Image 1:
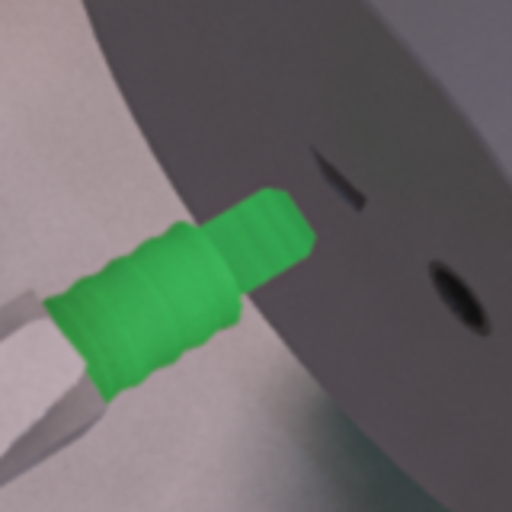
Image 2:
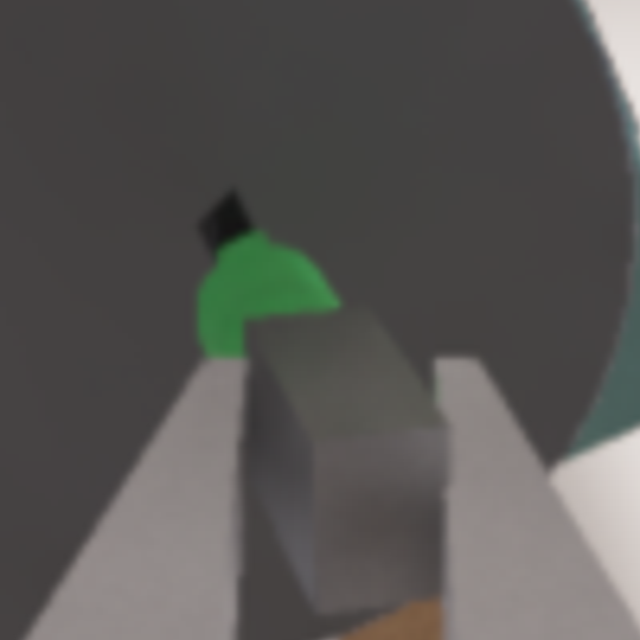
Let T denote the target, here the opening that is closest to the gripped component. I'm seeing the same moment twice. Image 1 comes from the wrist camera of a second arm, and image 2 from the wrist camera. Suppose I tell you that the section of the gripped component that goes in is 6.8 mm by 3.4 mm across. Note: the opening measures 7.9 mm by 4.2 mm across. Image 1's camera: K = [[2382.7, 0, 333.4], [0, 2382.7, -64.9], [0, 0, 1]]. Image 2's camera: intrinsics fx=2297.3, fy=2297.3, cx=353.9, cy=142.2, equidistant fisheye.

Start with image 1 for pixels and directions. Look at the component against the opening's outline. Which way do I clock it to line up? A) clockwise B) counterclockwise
B

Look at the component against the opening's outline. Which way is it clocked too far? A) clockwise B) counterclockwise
A

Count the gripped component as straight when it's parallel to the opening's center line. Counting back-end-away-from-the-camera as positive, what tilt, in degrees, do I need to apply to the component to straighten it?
9 degrees

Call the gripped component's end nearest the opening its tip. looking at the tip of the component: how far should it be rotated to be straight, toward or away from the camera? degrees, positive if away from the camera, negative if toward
-9°

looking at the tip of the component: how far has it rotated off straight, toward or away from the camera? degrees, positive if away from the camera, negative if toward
+9°

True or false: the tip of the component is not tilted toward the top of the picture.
True

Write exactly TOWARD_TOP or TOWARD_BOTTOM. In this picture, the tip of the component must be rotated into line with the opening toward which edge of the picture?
TOWARD_TOP
